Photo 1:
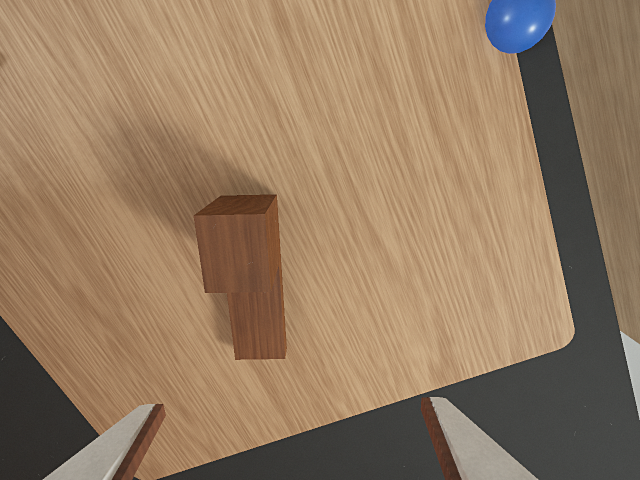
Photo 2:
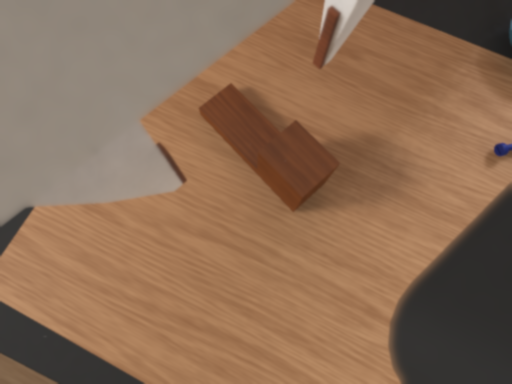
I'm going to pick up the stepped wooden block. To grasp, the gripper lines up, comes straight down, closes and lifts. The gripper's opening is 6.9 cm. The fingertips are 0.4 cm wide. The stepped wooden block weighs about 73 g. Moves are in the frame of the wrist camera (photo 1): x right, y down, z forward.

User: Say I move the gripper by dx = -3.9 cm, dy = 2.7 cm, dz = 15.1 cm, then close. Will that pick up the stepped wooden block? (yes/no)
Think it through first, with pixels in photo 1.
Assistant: Open fingertips: (206, 341) and (303, 338)
Their height above the table: 1.7 cm
Way in: clear.
Between the pads: nothing. They close 0.5 cm short of it.
Answer: no

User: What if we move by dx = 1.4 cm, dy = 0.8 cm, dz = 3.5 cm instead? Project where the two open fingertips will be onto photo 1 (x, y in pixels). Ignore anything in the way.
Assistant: (244, 383) and (429, 379)

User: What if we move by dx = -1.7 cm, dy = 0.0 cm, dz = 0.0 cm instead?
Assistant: (103, 408) and (358, 402)

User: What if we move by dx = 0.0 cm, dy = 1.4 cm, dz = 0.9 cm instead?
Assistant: (179, 439) and (411, 434)

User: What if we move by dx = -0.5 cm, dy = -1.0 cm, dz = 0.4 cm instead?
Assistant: (155, 365) and (399, 359)

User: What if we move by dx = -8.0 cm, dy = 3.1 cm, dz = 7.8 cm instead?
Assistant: (76, 394) and (214, 390)

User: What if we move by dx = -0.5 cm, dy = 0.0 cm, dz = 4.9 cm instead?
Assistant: (207, 350) and (373, 345)

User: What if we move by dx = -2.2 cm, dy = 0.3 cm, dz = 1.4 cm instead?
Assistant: (115, 397) and (336, 391)

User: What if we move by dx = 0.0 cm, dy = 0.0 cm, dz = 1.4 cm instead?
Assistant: (186, 386) and (407, 380)
